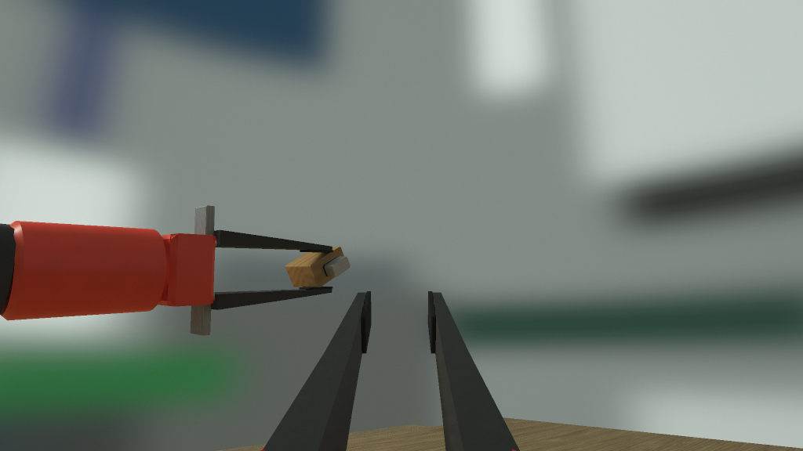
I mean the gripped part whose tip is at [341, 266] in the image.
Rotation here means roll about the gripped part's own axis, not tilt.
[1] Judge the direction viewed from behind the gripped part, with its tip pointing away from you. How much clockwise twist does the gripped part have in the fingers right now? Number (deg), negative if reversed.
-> 27
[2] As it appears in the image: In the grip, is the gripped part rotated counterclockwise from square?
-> yes
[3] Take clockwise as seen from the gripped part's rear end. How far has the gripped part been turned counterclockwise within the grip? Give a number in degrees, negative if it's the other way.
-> -27
